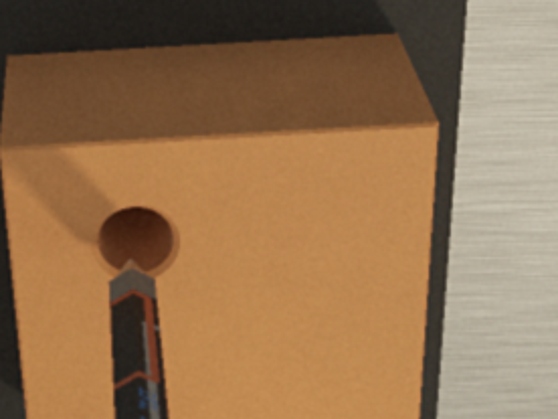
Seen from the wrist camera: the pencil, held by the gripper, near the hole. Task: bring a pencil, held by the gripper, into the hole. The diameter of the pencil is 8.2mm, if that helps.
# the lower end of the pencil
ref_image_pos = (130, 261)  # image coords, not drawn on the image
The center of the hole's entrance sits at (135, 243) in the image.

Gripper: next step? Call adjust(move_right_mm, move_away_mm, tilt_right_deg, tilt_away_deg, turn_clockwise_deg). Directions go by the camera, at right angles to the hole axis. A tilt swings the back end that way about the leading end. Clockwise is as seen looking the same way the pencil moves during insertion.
adjust(1.0, -2.6, 0, 4, 0)
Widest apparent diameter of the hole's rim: 76 px
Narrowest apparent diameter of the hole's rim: 66 px
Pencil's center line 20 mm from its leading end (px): (134, 321)
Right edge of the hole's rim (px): (174, 240)
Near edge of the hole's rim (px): (133, 209)
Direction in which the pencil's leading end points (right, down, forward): [-0.02, -0.48, 0.88]
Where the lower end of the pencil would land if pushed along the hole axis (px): (130, 258)
